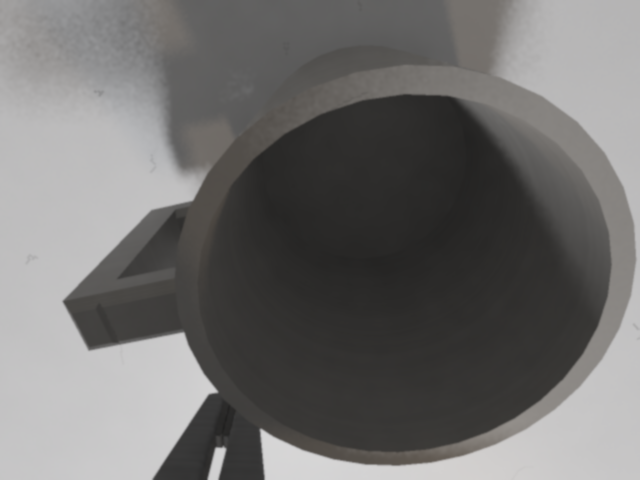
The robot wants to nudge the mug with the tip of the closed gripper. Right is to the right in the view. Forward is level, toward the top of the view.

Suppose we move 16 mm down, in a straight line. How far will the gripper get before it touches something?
All the way
